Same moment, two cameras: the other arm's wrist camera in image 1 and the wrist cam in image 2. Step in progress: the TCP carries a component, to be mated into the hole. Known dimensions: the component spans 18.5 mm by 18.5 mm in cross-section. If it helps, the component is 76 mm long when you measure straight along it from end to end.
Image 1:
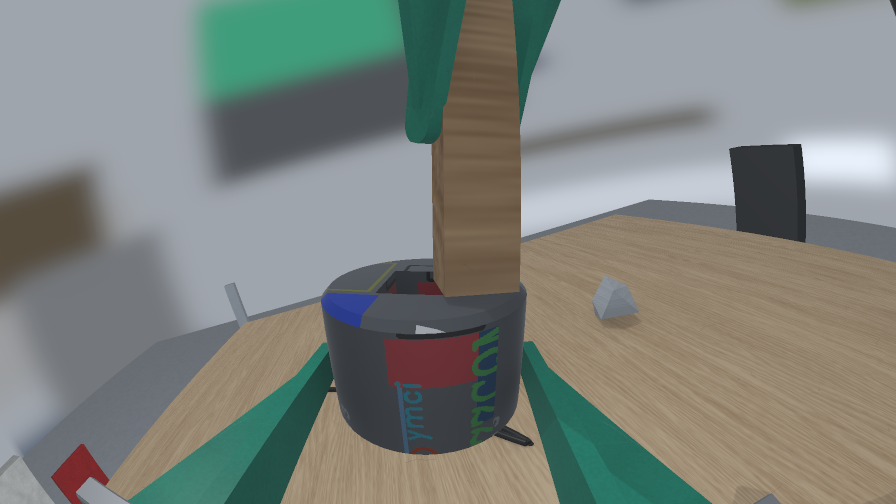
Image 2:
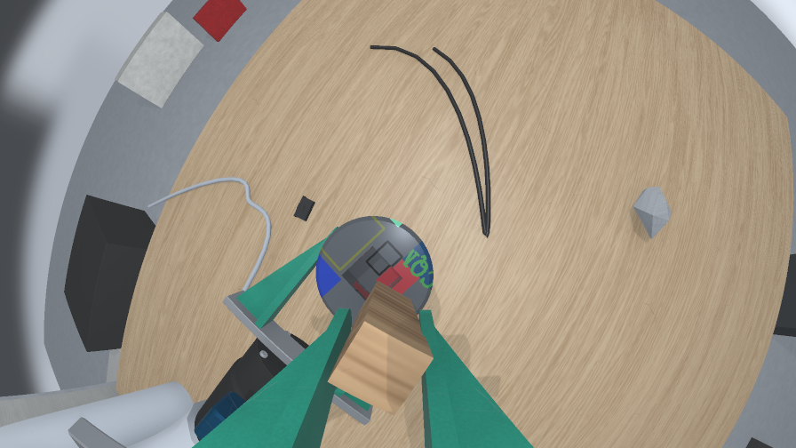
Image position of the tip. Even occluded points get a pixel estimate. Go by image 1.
[473, 285]
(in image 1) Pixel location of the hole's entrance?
[421, 281]
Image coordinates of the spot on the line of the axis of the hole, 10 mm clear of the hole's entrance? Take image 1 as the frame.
[420, 247]
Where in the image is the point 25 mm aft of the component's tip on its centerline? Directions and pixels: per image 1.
[473, 189]
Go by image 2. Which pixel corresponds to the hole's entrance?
[371, 276]
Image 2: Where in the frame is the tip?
[384, 306]
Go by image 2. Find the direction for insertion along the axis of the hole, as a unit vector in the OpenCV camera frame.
[0.02, 0.02, 1.00]
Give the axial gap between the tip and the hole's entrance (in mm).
1.0
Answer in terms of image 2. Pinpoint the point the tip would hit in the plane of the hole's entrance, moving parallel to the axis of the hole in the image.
[384, 305]
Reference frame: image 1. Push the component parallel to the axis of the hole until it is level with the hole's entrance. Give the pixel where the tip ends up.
[473, 288]
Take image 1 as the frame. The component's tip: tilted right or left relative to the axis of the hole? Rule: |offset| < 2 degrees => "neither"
neither
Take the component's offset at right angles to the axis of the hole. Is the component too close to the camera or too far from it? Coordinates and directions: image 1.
Too close
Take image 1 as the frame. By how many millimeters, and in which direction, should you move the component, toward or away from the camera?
6.8 mm away from the camera
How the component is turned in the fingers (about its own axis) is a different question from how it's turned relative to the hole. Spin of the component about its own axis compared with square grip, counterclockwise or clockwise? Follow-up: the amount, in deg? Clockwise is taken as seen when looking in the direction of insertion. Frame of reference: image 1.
30 degrees clockwise
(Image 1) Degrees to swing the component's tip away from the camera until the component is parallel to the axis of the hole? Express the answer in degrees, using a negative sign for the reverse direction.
4
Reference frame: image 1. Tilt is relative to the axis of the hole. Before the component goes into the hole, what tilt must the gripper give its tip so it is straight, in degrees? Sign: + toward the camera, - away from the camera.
-4°
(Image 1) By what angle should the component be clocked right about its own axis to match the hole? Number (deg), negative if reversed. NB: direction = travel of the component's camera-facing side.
-17
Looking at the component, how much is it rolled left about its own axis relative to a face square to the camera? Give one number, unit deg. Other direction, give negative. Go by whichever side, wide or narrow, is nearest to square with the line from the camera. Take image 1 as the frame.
-15
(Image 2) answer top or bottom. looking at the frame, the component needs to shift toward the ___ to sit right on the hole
top
